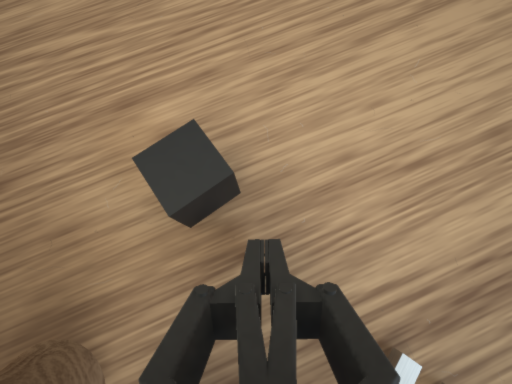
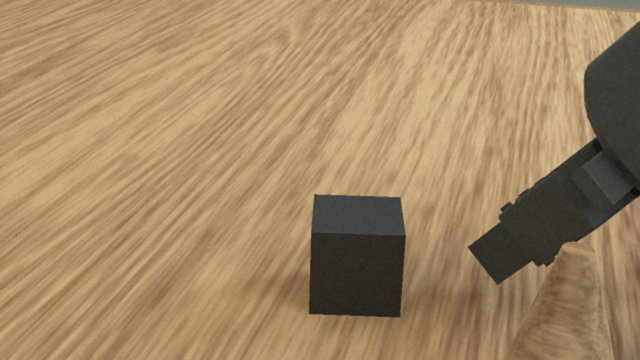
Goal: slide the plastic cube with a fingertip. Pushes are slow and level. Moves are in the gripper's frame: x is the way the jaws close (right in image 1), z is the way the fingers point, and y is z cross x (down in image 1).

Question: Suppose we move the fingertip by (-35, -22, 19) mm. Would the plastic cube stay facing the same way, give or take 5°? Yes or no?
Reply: No

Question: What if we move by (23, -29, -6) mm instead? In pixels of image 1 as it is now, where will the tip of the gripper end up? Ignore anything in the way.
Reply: (318, 205)
